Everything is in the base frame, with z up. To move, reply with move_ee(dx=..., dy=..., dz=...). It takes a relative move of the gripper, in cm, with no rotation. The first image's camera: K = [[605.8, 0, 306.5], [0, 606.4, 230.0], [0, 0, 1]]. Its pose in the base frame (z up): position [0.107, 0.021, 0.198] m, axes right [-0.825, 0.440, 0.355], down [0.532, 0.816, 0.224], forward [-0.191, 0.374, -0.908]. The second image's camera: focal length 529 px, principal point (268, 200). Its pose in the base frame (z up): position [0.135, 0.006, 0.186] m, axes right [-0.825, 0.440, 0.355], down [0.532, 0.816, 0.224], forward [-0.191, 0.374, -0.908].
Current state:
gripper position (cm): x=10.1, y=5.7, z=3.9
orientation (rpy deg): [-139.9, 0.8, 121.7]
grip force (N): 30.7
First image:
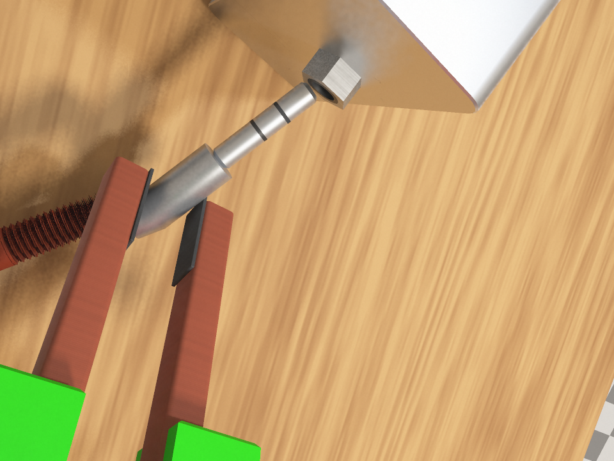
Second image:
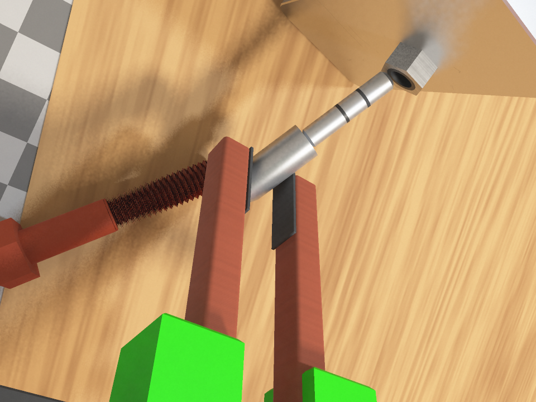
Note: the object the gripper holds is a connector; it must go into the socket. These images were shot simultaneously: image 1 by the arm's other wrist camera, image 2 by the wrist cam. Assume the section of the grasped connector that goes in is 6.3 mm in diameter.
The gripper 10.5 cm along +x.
move_ee(dx=10.5, dy=0.0, dz=0.0)
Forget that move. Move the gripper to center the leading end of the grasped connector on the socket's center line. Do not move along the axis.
move_ee(dx=0.0, dy=0.1, dz=0.4)
